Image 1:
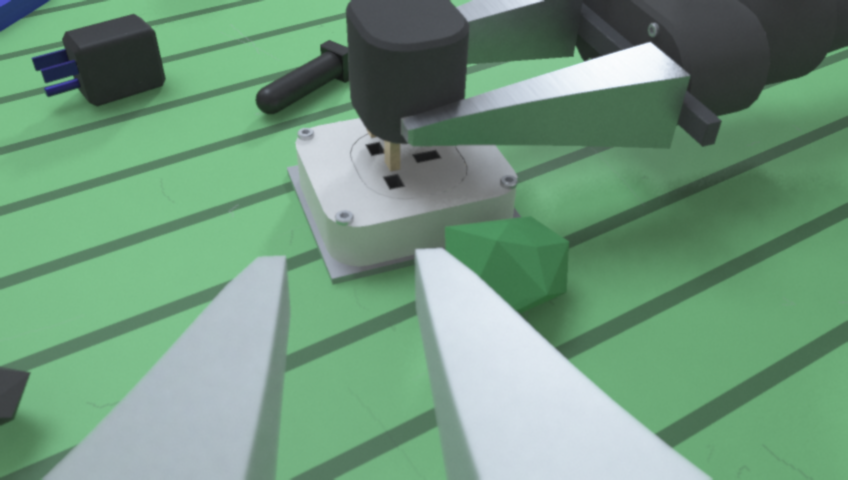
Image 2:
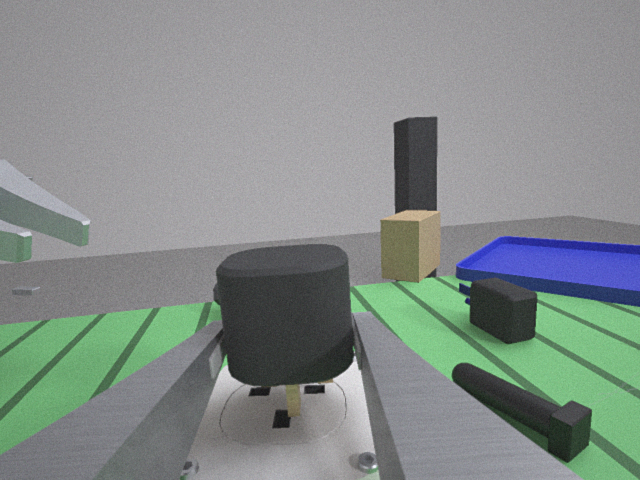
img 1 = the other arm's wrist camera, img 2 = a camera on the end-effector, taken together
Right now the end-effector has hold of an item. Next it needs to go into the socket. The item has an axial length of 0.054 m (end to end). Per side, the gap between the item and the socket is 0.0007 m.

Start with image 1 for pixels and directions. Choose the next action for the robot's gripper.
Move the item 1 mm to the right and 5 mm nearer to the camera. Then slide it straight in.
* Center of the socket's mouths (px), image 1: (408, 160)
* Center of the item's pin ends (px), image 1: (406, 144)
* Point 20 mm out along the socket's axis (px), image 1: (408, 115)
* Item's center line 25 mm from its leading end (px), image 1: (406, 88)
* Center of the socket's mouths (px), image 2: (284, 405)
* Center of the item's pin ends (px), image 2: (296, 397)
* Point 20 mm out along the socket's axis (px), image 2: (280, 356)
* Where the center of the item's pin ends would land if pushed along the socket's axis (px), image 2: (296, 406)
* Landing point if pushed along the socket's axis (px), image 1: (406, 152)
